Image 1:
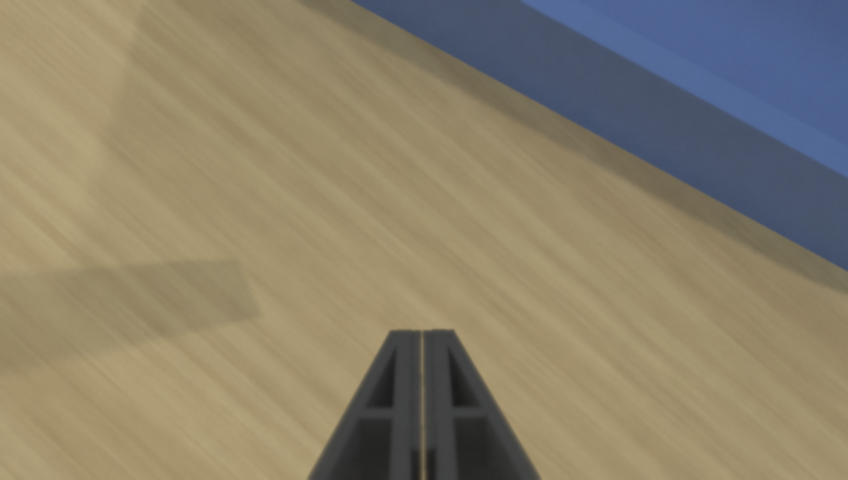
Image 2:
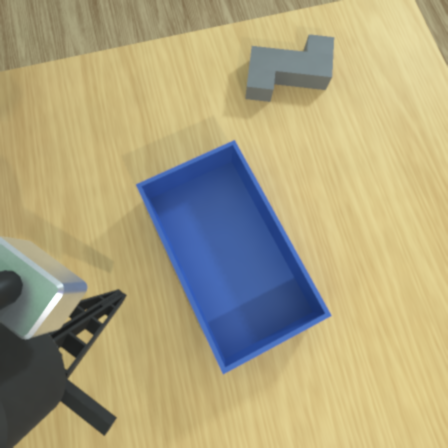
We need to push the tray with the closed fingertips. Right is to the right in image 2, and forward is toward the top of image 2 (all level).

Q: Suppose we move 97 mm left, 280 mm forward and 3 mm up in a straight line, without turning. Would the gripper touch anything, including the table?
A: No.
